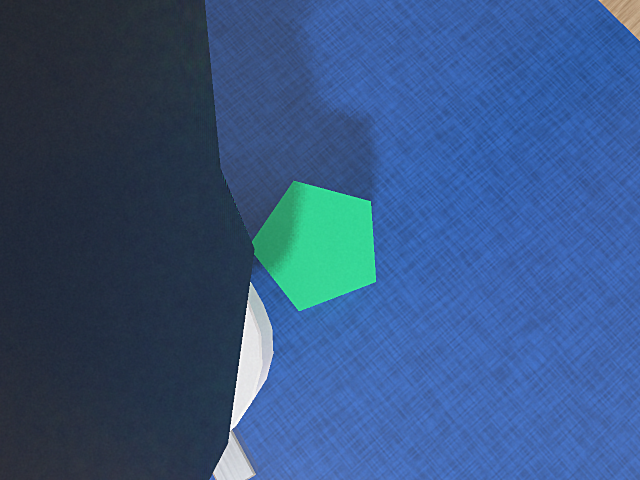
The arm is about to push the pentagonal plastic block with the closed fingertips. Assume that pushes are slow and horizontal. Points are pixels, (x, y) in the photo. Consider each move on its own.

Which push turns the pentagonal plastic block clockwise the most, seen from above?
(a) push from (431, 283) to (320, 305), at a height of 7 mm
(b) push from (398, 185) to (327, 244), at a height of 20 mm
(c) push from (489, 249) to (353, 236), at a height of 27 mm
(a)
